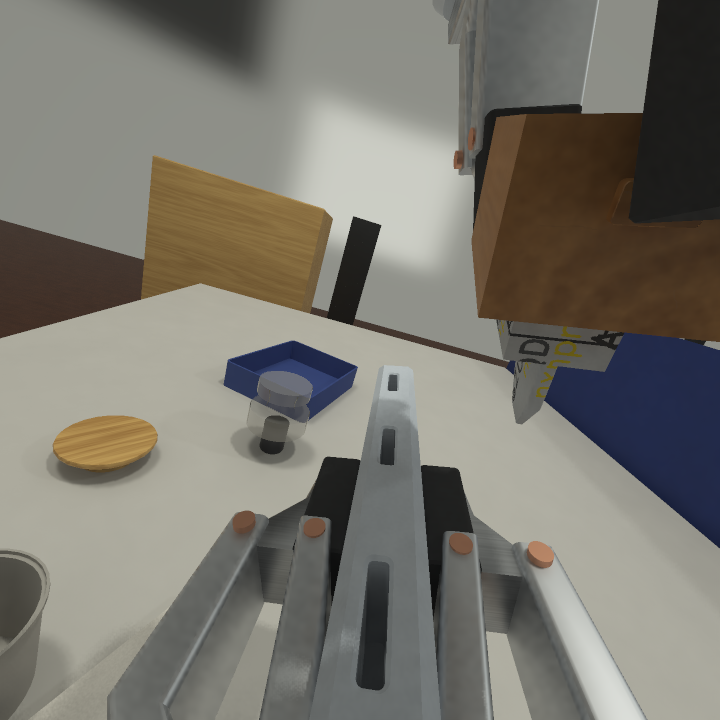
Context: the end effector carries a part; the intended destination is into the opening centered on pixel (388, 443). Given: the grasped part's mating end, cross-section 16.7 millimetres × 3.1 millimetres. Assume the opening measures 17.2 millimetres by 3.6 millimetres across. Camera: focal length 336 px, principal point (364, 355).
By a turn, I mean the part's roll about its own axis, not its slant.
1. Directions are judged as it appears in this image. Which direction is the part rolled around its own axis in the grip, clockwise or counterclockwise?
clockwise
